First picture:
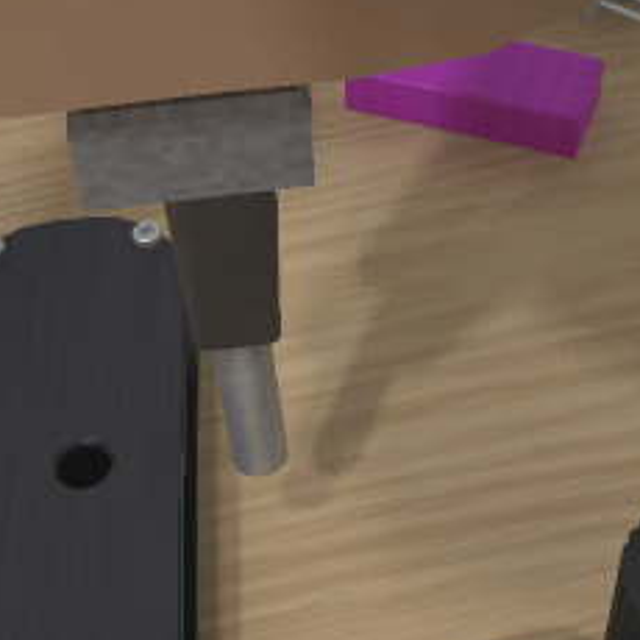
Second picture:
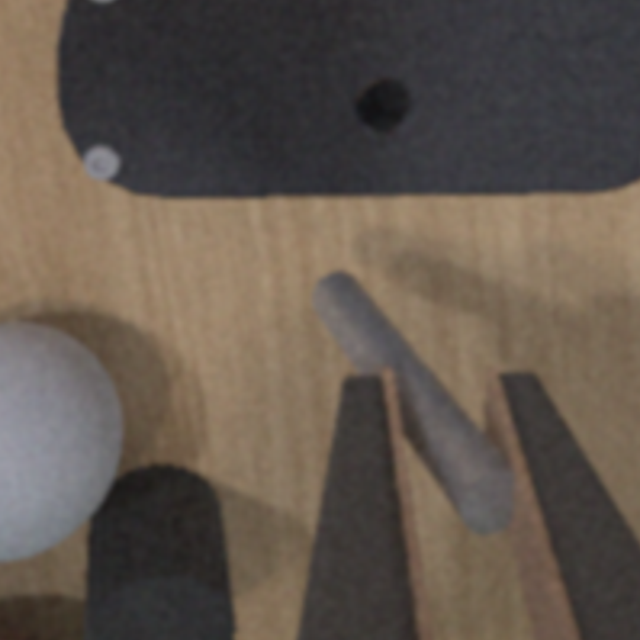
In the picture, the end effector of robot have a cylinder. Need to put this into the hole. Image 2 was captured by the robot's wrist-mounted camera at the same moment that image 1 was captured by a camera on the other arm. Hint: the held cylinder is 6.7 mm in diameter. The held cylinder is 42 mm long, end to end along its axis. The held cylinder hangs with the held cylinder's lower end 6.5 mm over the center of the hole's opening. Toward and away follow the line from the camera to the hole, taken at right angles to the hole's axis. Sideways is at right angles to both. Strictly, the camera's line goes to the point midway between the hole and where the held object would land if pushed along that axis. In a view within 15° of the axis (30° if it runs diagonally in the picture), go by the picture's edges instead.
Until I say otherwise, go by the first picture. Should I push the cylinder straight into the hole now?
No. Swing the cylinder's rear end 9° towards the camera, pivoting on its tip. Move the cylinder 2.12 cm left and 1.04 cm away from the camera. Then push it straight in.
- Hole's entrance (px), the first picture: x=83, y=463
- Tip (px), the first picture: x=260, y=456
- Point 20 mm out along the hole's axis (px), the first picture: x=52, y=361
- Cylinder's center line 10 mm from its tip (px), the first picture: x=250, y=394
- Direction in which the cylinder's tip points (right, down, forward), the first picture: [0.04, 0.61, 0.79]
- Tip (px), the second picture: x=336, y=295
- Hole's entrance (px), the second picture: x=384, y=107
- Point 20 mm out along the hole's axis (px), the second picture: x=425, y=167
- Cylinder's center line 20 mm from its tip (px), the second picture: x=398, y=377
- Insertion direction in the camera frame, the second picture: [-0.17, -0.27, 0.95]
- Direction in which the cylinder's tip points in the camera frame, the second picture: [-0.33, -0.24, 0.91]
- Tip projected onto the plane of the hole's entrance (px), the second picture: x=326, y=270
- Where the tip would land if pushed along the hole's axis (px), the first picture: x=265, y=488
